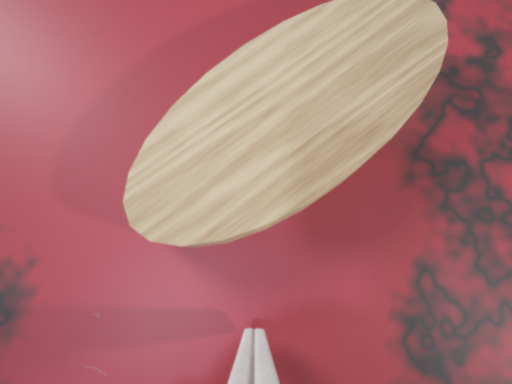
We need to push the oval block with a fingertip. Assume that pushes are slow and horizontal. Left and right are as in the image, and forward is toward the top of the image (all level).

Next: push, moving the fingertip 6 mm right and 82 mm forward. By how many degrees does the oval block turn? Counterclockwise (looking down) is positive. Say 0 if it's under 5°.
-15

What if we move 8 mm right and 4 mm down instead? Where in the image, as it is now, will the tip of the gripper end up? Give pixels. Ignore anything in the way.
(276, 331)

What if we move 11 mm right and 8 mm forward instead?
(283, 309)

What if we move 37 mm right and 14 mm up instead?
(374, 347)
